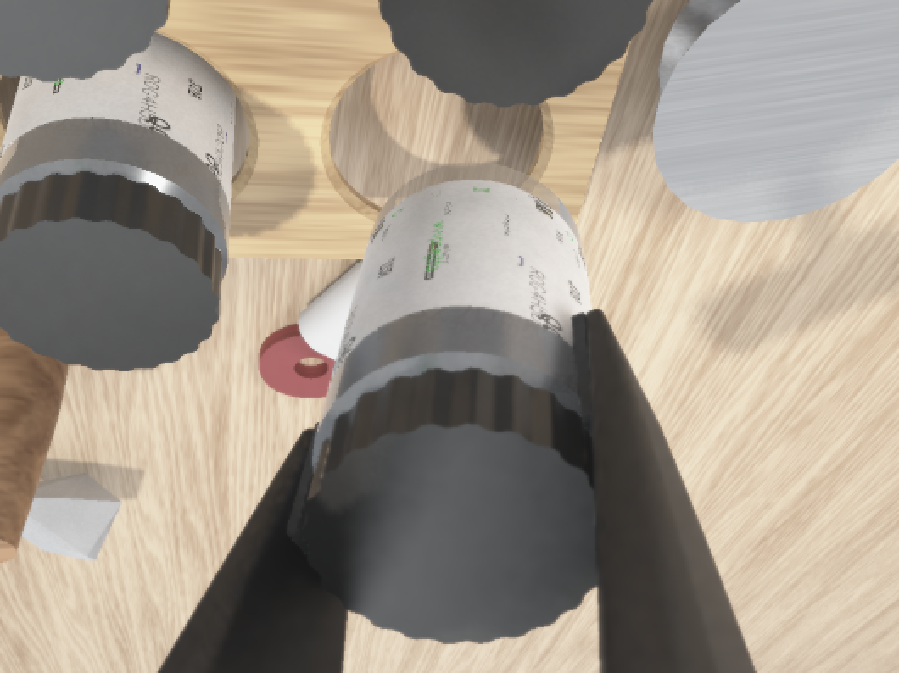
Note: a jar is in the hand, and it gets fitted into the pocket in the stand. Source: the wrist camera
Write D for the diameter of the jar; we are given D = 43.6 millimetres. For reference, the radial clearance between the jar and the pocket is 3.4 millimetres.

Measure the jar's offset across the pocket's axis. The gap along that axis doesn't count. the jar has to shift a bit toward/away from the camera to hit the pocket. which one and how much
away, 4 mm
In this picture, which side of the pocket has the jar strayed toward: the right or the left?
It has strayed toward the right.
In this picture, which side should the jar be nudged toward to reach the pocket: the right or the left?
It should be nudged toward the left.
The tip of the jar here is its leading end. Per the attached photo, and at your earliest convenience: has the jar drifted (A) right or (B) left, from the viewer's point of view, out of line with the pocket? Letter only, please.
A
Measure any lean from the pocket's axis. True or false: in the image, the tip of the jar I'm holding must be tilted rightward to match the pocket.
False
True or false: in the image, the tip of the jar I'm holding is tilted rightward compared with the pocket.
True
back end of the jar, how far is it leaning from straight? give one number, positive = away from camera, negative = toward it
-18°
